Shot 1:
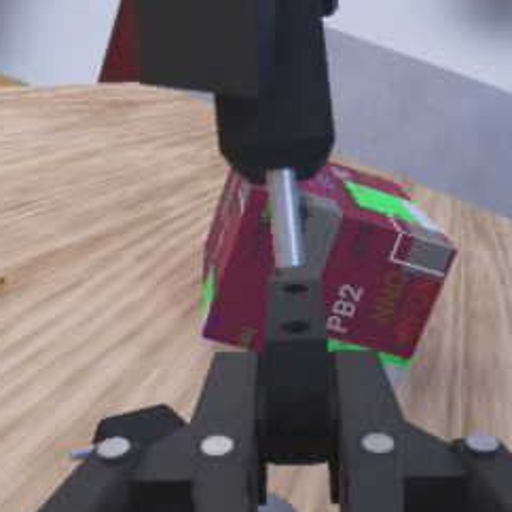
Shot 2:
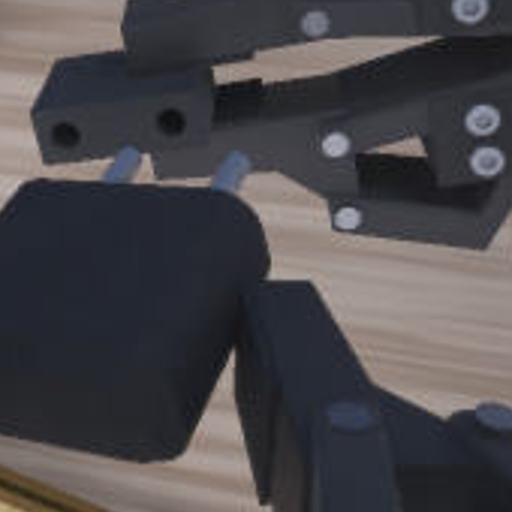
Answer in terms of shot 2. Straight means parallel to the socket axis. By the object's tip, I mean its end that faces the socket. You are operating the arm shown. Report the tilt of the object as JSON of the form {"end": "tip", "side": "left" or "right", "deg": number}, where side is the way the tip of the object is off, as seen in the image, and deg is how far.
{"end": "tip", "side": "right", "deg": 14}
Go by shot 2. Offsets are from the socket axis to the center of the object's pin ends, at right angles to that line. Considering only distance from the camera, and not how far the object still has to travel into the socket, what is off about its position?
It is too close to the camera
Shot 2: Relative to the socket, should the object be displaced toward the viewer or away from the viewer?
Away from the viewer
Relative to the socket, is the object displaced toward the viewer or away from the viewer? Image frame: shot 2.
Toward the viewer
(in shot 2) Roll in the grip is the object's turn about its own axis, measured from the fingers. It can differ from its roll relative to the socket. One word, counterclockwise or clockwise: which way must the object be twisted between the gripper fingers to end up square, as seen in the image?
clockwise
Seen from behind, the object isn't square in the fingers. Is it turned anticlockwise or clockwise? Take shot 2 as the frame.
anticlockwise
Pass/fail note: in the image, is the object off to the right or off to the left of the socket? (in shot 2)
Off to the right
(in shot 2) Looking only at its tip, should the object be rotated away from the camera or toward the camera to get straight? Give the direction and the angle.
Away from the camera, 12°
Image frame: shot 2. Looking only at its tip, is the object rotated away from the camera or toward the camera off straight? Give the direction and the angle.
Toward the camera, 12°
